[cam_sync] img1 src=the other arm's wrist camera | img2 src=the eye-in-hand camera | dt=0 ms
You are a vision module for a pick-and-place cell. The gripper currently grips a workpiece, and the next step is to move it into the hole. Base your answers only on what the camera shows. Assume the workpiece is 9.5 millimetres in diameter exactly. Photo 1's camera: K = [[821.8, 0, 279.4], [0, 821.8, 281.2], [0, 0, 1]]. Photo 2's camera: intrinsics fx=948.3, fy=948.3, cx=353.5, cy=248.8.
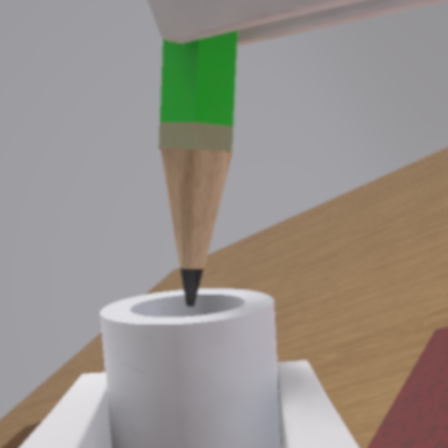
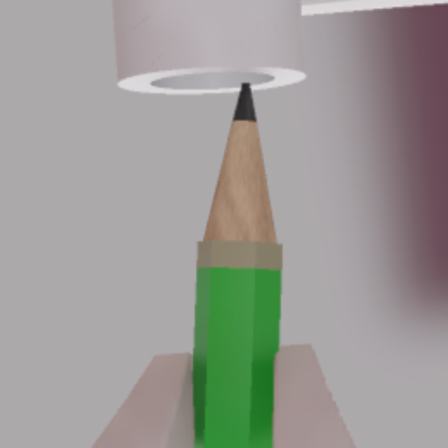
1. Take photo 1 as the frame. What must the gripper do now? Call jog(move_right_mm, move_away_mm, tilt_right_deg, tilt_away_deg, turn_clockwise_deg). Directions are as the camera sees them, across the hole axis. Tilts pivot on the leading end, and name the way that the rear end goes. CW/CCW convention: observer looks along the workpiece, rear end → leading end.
jog(-0.3, 3.8, -6, -5, 0)
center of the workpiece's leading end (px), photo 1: (190, 306)
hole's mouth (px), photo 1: (187, 304)
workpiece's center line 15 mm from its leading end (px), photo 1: (195, 176)
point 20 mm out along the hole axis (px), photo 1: (176, 136)
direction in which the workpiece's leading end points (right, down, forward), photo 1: [-0.05, 1.00, 0.08]
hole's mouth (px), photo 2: (213, 81)
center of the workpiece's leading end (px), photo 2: (246, 83)
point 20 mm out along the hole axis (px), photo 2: (225, 259)
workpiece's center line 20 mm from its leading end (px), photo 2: (239, 263)
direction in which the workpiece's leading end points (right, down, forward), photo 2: [0.03, -1.00, 0.05]
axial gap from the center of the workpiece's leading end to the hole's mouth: 1 mm
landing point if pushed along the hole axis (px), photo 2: (245, 78)
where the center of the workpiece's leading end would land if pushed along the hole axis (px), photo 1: (190, 310)
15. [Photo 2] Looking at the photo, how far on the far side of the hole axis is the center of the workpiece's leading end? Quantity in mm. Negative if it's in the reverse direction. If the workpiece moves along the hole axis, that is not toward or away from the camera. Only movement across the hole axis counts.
-1
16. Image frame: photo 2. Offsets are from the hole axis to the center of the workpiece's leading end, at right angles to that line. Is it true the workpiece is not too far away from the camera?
Yes
